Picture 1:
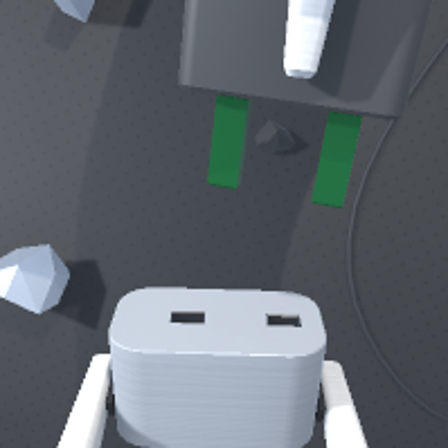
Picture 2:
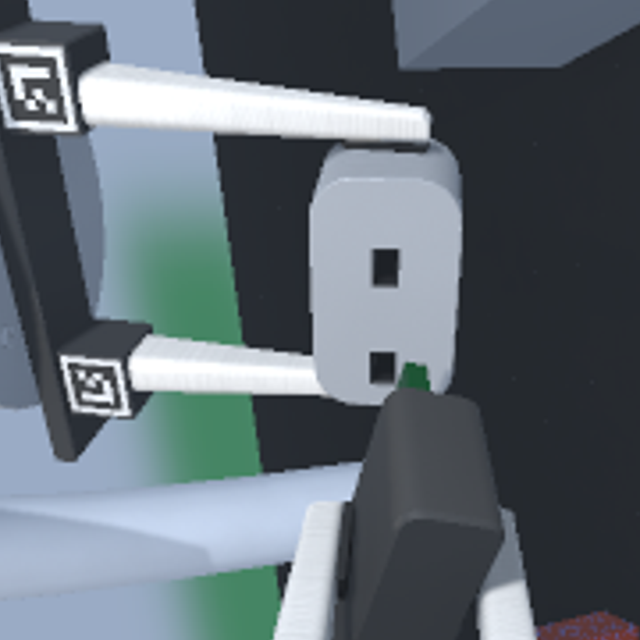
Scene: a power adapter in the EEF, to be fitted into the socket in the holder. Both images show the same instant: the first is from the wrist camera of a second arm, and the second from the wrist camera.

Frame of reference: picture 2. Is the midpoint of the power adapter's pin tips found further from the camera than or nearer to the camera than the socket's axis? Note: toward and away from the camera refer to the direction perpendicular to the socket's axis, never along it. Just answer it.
further
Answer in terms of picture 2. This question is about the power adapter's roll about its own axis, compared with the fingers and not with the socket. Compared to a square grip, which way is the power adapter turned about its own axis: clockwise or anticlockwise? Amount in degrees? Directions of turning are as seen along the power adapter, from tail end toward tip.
15 degrees clockwise
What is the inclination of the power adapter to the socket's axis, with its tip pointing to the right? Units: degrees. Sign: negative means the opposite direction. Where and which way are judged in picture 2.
-6
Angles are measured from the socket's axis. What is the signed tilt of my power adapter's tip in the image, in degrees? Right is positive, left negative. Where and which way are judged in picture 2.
-6°
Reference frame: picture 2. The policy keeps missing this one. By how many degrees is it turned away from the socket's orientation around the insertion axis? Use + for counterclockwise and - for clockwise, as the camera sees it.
-14°
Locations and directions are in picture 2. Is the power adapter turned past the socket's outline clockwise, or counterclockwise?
clockwise
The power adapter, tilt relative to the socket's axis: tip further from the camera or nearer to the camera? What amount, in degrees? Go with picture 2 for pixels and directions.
5 degrees nearer
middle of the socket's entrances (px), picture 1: (235, 318)
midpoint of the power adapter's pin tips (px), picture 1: (274, 195)
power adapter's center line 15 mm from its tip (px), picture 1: (287, 118)
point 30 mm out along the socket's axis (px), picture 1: (242, 190)
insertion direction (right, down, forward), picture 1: [-0.02, 0.84, 0.54]
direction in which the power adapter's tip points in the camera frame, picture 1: [-0.12, 0.88, 0.46]
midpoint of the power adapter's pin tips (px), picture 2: (394, 425)
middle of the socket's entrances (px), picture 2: (384, 320)
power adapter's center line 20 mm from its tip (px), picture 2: (401, 498)
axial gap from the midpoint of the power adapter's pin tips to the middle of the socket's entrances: 28.3 mm
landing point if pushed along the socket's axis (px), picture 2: (399, 351)
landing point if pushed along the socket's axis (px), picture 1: (265, 312)
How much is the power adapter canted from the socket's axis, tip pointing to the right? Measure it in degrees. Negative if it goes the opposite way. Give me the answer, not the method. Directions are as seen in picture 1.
-5
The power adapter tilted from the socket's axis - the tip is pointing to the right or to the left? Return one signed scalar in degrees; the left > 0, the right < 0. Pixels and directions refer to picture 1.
5
